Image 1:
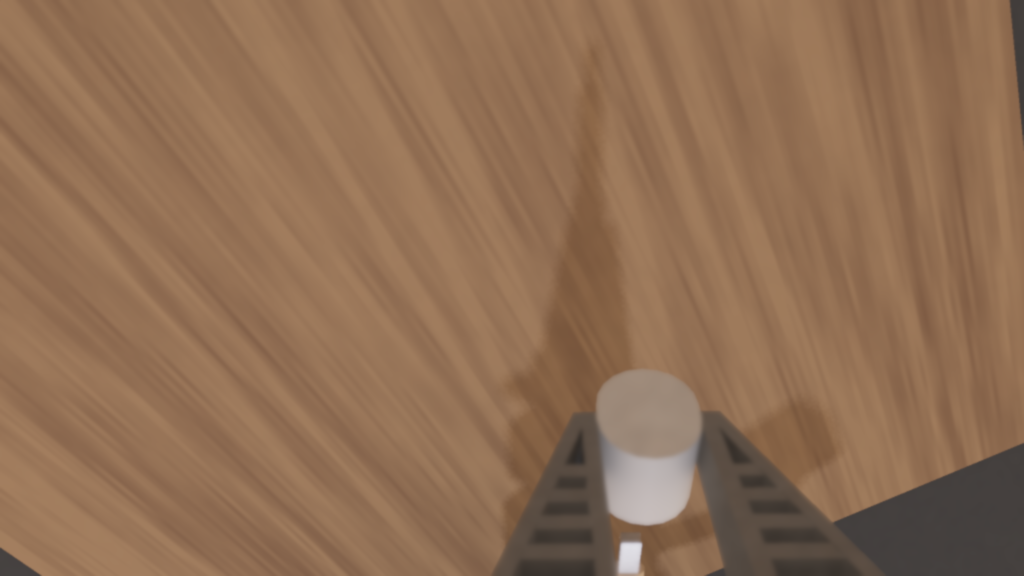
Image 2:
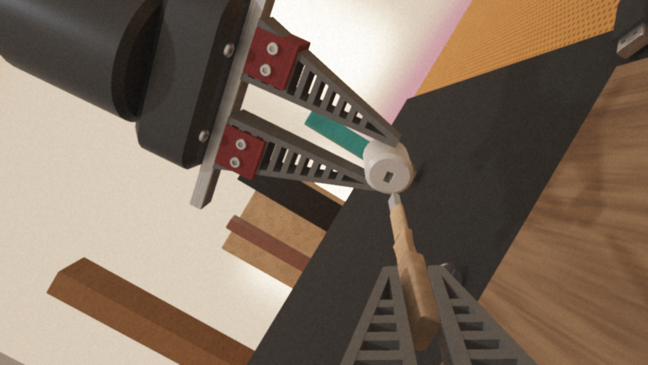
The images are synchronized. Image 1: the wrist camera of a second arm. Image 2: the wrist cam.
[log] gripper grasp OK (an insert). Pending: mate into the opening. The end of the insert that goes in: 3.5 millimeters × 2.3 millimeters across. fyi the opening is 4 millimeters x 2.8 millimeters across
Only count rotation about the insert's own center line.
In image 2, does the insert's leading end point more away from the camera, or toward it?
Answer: Away

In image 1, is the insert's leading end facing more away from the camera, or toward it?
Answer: Toward

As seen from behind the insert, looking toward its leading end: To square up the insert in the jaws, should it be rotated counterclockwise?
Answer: Yes

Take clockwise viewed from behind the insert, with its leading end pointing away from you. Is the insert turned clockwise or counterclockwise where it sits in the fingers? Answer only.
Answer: Clockwise

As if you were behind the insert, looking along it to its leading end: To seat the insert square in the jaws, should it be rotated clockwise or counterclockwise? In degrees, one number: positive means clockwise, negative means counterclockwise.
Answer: -23

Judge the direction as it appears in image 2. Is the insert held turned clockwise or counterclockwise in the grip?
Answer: Clockwise
